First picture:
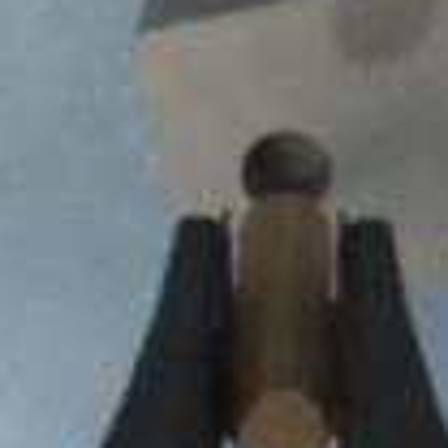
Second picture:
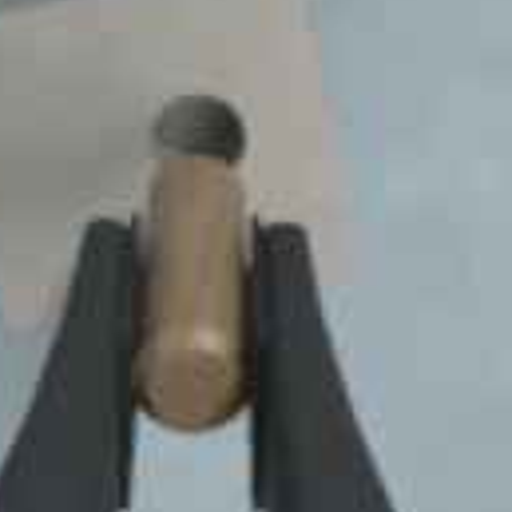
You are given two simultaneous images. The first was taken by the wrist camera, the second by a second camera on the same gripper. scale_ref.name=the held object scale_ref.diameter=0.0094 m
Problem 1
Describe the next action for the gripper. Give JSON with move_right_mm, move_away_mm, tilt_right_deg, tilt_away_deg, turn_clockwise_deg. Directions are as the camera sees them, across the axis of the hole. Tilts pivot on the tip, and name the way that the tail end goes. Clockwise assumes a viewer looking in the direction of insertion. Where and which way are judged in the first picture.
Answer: {"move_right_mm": 0.0, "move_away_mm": -0.1, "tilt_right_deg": 0, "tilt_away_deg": 0, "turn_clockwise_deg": 0}
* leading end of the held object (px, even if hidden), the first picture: (285, 231)
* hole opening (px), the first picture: (286, 173)
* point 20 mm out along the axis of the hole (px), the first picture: (284, 250)
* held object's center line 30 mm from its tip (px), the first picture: (281, 377)
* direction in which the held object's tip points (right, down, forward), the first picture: [0.02, -0.44, 0.90]
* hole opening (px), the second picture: (197, 140)
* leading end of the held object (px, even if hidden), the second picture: (196, 195)
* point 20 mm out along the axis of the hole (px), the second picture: (196, 216)
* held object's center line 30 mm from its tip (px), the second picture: (193, 340)
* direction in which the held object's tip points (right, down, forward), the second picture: [0.02, -0.44, 0.90]
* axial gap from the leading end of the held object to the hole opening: 15 mm
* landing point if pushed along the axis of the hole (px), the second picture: (197, 139)
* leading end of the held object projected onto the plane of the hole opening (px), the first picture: (286, 174)
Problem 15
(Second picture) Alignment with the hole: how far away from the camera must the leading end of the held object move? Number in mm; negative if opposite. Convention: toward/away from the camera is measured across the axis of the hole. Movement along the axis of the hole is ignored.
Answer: 0
